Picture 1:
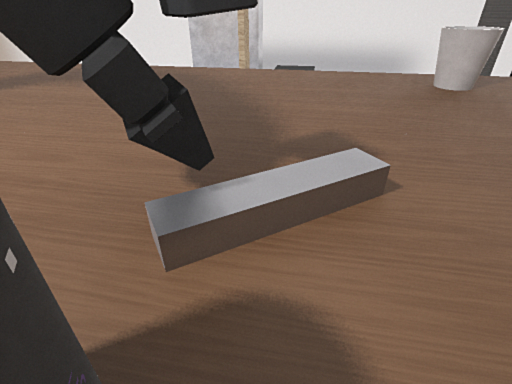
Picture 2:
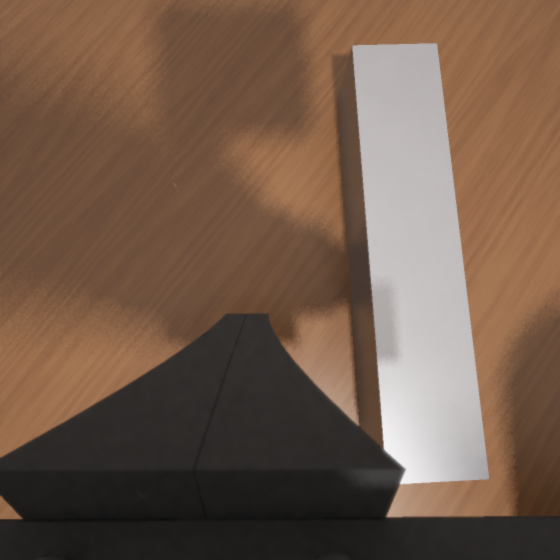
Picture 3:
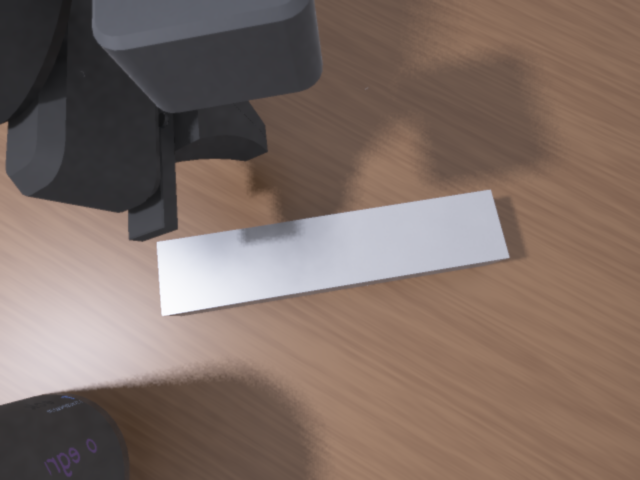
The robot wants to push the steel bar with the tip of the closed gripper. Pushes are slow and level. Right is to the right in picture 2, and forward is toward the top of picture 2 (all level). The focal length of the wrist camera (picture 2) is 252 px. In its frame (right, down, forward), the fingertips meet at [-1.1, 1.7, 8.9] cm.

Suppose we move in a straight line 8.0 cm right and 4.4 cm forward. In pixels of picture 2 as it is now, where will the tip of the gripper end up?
[463, 209]

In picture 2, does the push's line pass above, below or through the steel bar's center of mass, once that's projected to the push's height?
Through it

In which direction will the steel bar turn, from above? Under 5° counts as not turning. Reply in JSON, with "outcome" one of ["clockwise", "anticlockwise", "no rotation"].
{"outcome": "no rotation"}

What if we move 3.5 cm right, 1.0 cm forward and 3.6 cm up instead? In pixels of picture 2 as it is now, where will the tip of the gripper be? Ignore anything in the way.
[394, 294]

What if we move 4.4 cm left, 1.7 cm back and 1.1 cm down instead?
[137, 371]
